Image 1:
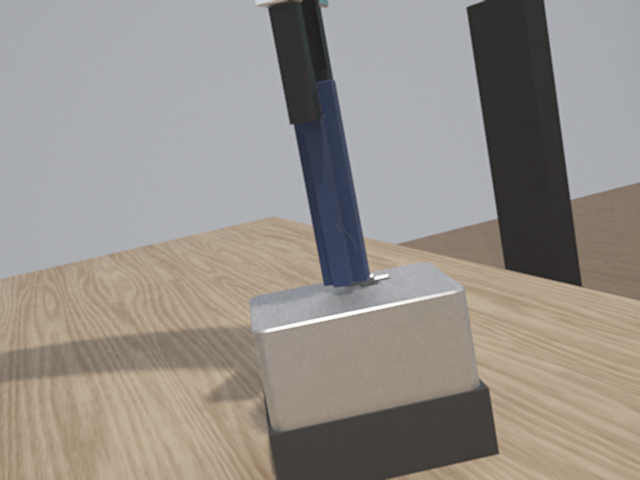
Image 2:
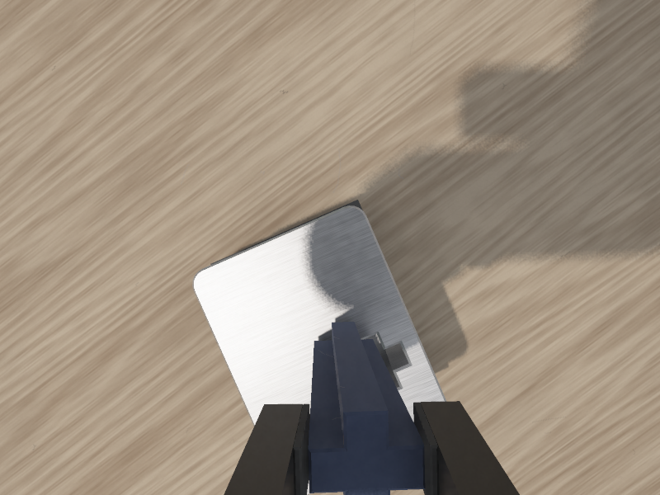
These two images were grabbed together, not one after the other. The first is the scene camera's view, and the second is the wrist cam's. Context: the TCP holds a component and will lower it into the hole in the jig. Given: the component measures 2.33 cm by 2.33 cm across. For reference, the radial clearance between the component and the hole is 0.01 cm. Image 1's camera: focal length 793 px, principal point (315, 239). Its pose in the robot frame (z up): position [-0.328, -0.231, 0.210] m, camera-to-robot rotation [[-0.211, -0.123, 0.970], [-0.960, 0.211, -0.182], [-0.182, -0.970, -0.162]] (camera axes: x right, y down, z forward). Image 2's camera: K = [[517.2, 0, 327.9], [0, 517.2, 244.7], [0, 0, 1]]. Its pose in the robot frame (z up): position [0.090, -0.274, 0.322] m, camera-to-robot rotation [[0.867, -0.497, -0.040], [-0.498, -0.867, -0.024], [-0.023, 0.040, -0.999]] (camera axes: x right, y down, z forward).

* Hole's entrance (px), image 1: (367, 280)
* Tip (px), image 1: (347, 281)
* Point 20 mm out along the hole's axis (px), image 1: (361, 244)
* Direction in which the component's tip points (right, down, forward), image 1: [0.18, 0.98, 0.12]
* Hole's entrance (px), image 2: (378, 365)
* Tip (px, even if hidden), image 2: (343, 350)
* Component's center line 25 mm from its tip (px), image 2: (346, 367)
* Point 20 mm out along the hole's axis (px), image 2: (382, 380)
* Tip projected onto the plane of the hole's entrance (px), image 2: (343, 348)
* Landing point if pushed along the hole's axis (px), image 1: (348, 289)
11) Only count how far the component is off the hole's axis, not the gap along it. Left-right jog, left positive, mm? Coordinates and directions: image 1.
-10.5 mm
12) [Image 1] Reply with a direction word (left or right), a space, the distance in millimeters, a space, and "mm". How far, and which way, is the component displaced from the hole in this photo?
left 10.5 mm
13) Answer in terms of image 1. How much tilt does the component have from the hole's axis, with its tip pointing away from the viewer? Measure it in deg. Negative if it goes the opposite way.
-2
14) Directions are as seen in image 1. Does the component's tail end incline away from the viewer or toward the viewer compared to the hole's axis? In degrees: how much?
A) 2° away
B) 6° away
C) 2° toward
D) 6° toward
A
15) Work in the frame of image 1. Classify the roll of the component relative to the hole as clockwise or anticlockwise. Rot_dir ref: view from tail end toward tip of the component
Clockwise
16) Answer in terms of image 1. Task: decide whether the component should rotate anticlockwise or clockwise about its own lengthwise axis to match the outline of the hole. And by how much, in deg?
22° anticlockwise
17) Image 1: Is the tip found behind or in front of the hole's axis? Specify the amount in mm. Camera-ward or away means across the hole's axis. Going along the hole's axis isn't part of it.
11.4 mm in front
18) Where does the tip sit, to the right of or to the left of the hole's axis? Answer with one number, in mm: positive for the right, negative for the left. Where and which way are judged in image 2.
-13.9
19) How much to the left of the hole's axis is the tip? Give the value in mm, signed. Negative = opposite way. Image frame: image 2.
+13.9
